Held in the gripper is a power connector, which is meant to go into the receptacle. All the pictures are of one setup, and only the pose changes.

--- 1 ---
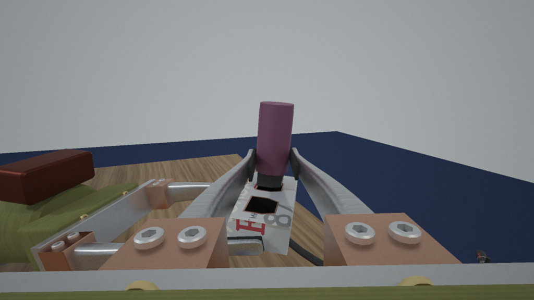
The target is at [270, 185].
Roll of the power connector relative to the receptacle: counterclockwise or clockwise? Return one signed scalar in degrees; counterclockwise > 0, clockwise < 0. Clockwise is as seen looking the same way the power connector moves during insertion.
0.0
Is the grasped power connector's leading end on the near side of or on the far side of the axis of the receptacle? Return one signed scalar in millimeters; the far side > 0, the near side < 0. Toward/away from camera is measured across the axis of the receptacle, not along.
-0.1
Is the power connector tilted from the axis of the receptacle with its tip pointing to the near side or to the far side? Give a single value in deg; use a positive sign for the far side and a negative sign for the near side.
0.1
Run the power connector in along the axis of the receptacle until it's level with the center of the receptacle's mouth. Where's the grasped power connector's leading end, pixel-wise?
[270, 185]

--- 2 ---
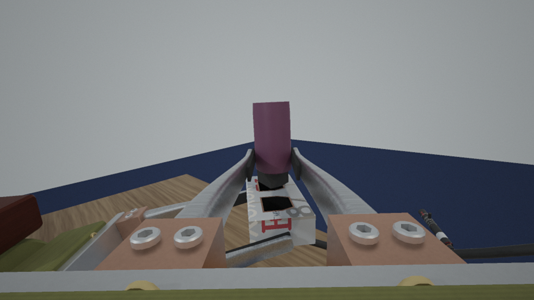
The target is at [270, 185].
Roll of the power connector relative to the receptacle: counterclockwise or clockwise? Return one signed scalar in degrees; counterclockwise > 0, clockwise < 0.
24.4
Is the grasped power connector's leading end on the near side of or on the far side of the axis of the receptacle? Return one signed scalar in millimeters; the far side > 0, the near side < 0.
-1.1
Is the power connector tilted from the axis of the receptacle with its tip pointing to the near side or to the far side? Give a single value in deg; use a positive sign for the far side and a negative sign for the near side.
-0.4
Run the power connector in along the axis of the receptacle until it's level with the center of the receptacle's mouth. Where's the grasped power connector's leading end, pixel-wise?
[274, 185]

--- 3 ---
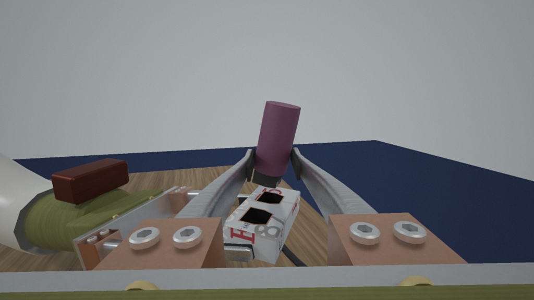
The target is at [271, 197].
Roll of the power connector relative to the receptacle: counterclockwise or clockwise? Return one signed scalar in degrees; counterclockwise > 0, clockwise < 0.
-1.3
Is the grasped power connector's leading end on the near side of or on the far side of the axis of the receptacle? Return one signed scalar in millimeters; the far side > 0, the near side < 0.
-7.6
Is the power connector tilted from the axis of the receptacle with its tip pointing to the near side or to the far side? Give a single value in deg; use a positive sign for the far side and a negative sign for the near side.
2.5
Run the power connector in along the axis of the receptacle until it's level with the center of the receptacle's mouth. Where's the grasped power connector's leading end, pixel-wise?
[266, 203]

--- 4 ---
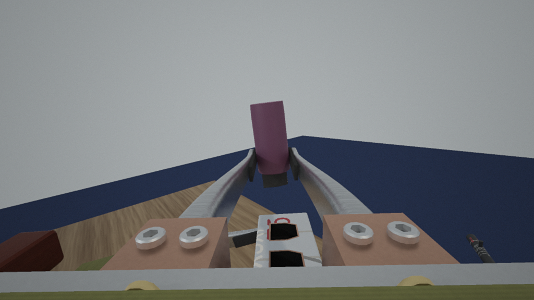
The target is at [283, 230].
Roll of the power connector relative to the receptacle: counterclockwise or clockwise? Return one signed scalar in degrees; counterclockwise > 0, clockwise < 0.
-1.3
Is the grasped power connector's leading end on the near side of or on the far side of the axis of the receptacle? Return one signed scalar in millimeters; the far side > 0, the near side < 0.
18.5
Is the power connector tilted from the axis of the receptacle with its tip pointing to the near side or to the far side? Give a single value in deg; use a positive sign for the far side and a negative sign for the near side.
-0.1
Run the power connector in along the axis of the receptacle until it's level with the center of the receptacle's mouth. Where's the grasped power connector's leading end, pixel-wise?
[278, 214]

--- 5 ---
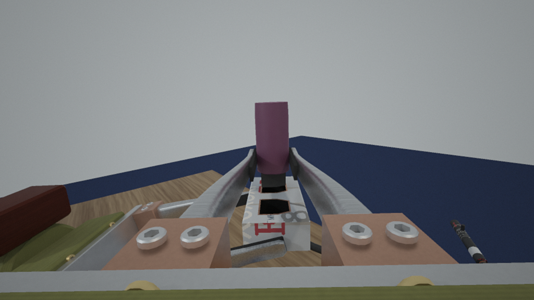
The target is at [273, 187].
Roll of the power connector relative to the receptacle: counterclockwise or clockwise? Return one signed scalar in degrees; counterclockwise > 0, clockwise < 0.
0.0
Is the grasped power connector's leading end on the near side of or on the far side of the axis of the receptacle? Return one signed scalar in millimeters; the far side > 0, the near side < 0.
0.0
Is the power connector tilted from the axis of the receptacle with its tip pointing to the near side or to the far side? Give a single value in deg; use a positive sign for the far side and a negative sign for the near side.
0.0
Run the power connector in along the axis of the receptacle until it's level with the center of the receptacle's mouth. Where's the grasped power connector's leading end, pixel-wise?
[273, 187]

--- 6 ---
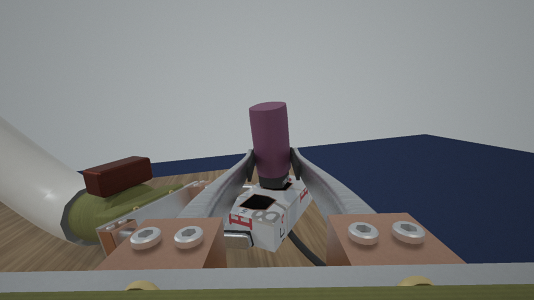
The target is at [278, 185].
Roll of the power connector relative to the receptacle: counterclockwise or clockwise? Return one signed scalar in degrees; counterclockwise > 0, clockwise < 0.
0.7
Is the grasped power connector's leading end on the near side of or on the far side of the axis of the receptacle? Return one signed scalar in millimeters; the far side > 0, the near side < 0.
0.9
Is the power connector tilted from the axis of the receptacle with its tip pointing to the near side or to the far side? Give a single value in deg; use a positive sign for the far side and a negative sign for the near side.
8.7
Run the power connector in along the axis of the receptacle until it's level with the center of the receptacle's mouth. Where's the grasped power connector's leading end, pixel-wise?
[275, 184]
